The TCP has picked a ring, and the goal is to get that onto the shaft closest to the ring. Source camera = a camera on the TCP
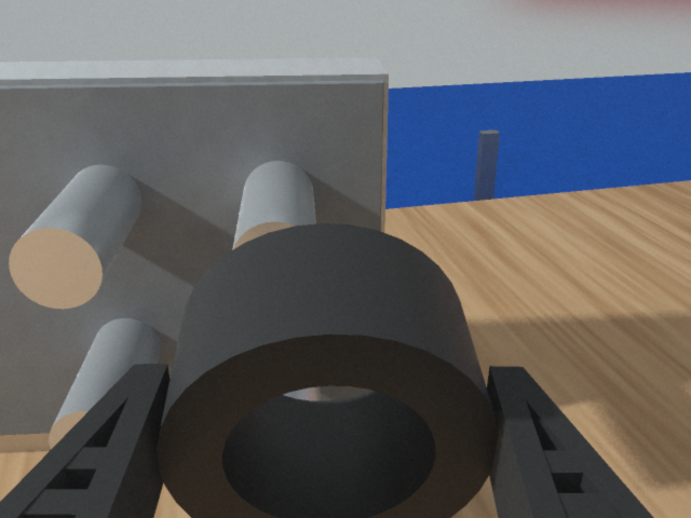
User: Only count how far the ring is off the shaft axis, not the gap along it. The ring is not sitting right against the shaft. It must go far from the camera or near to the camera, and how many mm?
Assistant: Far from the camera, by 10 mm.
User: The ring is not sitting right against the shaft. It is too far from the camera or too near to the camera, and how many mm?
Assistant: Too near to the camera, by 10 mm.
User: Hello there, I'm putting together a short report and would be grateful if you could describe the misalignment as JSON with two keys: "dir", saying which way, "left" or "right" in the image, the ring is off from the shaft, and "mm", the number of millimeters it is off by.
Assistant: {"dir": "right", "mm": 7}
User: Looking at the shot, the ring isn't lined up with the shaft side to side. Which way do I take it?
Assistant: Left
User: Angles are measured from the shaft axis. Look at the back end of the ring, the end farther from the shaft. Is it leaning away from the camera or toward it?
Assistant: Away
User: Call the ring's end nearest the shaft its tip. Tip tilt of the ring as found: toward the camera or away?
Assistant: As found, the tip is tilted 11° toward the camera.
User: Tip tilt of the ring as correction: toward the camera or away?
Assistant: As correction, the tip should be tilted 11° away from the camera.
